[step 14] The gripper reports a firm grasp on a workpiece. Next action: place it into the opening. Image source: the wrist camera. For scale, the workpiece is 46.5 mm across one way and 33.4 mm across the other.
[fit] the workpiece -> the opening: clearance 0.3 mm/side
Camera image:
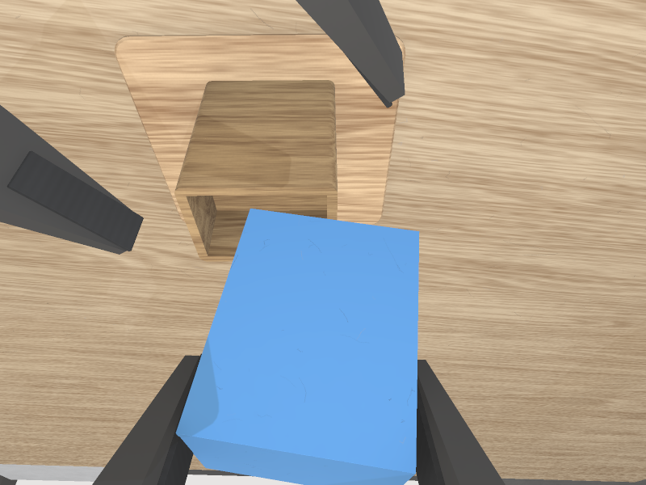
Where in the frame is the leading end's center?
[330, 255]
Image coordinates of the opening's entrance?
[262, 228]
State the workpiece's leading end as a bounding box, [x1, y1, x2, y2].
[250, 208, 419, 294]
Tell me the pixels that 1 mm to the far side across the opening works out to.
1.8
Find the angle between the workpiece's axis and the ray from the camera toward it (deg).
54
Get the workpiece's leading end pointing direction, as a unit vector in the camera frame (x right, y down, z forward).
[0.14, -0.78, 0.61]
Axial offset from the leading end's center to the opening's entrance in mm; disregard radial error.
24 mm
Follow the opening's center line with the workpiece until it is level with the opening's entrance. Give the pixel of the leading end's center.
[330, 198]
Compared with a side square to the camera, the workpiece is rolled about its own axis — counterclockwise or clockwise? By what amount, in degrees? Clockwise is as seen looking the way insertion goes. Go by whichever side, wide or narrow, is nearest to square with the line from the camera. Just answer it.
2° counterclockwise
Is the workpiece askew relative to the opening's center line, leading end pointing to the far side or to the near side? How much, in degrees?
1° to the near side
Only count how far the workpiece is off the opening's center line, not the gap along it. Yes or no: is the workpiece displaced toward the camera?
Yes
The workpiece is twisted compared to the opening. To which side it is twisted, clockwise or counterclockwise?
Clockwise
